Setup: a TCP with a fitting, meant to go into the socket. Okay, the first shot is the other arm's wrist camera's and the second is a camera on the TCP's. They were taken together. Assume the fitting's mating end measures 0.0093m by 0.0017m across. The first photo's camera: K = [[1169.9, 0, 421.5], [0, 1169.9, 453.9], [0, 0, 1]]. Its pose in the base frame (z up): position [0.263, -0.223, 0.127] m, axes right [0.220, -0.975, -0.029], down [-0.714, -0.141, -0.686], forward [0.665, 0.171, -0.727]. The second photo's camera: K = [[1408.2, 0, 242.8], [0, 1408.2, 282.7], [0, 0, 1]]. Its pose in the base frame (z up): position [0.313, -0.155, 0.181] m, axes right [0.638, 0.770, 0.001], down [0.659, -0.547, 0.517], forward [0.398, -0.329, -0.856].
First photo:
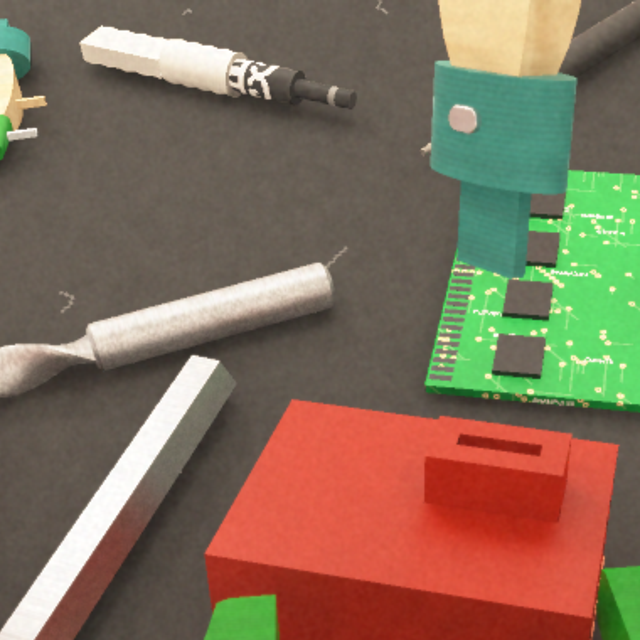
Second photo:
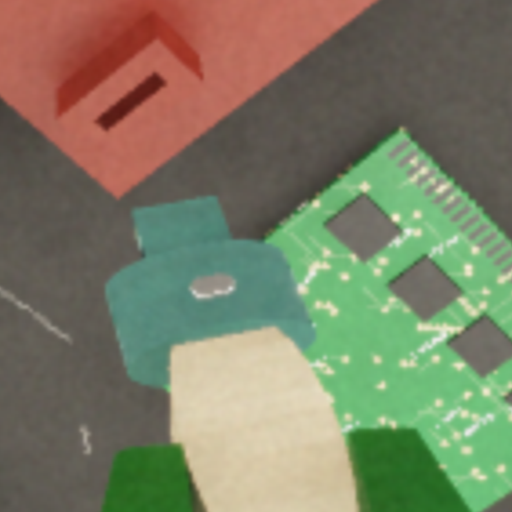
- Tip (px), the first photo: (490, 268)
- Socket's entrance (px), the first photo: (499, 444)
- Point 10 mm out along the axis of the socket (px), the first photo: (503, 372)
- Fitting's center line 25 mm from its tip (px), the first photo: (506, 22)
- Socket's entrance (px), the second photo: (130, 102)
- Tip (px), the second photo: (173, 208)
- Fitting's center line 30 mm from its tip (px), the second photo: (250, 430)
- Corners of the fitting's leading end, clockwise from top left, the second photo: (132, 209), (213, 195), (213, 206), (133, 220)
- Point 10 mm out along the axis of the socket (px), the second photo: (134, 149)
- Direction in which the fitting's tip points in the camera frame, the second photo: [-0.27, -0.72, 0.64]
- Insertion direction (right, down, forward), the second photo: [-0.11, -0.63, 0.77]
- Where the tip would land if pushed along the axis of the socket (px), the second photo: (159, 102)
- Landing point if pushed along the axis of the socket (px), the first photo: (481, 430)
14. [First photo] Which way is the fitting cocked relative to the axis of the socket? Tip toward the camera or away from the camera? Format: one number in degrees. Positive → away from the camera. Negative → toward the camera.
-13
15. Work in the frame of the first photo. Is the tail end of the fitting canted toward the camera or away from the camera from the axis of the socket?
Away
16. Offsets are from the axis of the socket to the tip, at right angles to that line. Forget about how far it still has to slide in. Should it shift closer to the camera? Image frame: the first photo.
Yes
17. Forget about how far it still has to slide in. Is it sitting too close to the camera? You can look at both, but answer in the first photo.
No
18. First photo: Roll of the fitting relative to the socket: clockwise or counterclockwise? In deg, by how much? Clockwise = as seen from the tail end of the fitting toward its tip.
Clockwise, 40 deg
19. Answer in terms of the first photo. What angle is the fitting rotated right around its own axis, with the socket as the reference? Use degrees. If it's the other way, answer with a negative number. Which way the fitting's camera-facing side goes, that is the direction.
-40
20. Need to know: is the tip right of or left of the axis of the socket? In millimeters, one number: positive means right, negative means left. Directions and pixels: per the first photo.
-2.2
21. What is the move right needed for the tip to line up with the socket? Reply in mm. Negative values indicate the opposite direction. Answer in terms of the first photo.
2.2
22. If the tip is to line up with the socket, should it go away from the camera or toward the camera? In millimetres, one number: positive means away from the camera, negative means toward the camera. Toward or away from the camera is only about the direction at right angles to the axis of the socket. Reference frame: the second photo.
-0.4
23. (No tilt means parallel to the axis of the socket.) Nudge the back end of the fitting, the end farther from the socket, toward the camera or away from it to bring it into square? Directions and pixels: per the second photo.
Toward the camera
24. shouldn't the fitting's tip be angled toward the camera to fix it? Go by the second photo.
no
